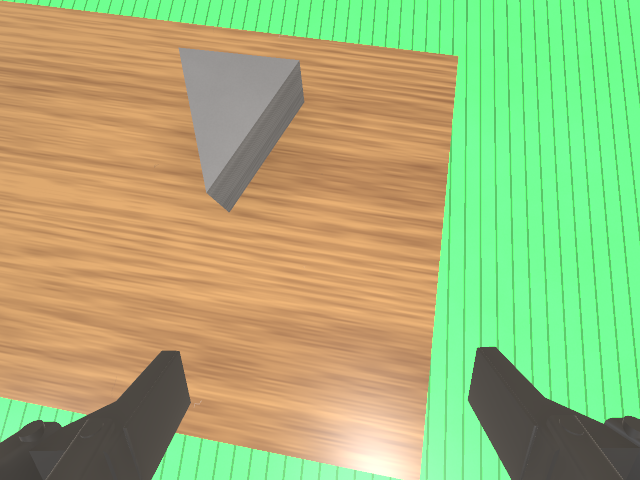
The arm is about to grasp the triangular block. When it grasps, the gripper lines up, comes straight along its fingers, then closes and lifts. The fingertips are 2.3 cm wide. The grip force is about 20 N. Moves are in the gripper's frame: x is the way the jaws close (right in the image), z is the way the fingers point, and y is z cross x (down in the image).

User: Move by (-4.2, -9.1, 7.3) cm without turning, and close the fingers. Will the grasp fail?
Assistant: No
